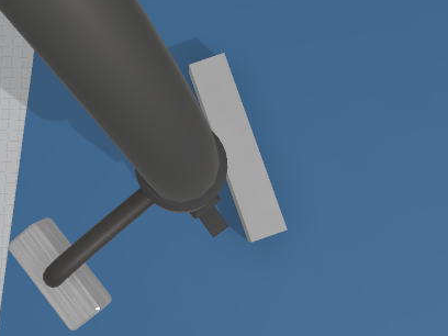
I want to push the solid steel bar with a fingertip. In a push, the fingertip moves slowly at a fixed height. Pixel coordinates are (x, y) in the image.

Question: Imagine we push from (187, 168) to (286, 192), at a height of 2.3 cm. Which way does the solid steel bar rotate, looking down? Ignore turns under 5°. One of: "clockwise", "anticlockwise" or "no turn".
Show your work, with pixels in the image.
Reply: In the image, it goes mostly right.
The center of mass is at (236, 148).
The push's line passes below the center of mass.
Pushing right, below the center of mass, turns it counterclockwise.
Answer: anticlockwise
